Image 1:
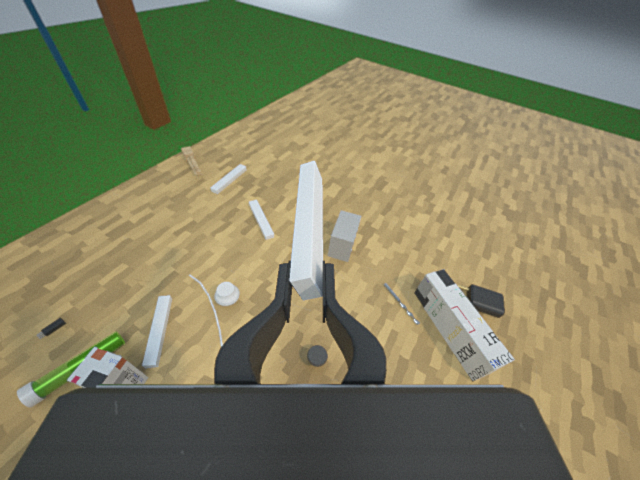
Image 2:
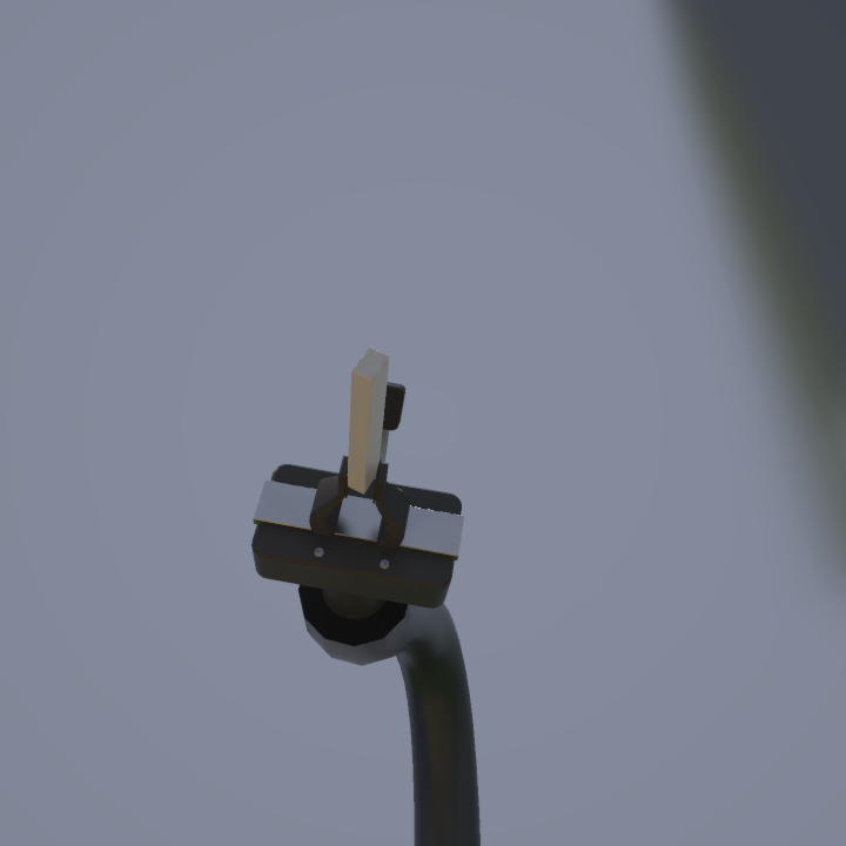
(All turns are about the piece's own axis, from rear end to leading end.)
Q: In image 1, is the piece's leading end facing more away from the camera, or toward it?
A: Away
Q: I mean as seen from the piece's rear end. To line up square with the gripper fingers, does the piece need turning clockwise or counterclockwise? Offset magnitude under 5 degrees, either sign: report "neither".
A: Clockwise
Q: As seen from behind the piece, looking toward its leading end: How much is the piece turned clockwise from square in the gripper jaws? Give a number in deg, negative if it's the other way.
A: -19
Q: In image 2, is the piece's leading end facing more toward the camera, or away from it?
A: Toward
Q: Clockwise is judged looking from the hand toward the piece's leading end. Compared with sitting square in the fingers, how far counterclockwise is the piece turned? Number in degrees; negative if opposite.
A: 19
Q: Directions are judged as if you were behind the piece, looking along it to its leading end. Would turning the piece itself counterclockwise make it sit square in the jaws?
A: No
